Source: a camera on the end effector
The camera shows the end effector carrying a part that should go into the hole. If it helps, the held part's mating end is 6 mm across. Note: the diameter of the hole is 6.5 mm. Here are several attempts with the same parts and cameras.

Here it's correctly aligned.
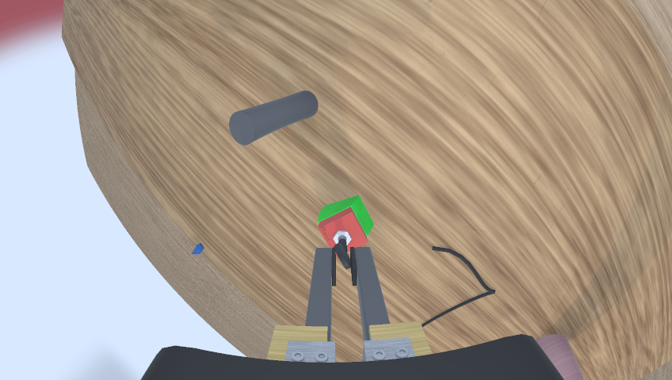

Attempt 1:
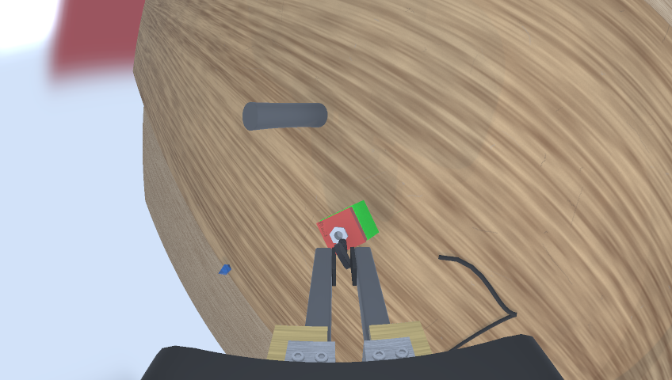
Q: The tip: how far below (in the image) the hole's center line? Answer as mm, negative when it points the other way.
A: 4.5
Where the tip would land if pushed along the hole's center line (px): [342, 241]
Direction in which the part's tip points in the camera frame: [0.01, -0.27, 0.96]

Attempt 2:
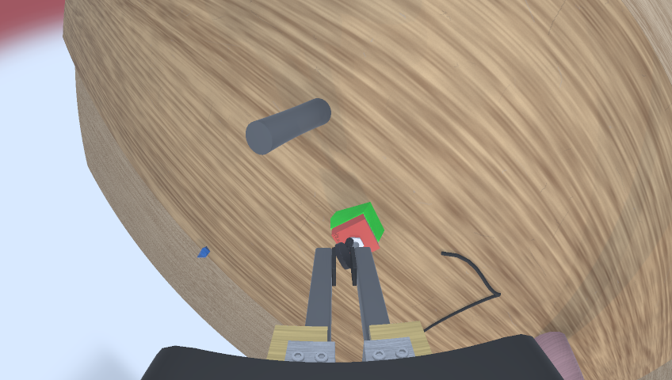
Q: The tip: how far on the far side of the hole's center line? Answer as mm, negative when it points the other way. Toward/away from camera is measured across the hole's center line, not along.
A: -7.8
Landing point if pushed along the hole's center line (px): [349, 236]
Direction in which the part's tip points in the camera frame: [0.25, -0.31, 0.92]
